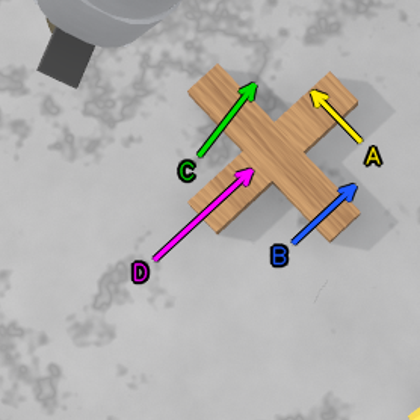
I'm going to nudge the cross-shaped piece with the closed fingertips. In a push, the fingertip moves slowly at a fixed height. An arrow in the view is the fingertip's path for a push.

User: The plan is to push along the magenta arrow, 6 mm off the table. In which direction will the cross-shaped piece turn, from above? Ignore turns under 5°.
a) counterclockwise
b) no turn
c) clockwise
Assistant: b
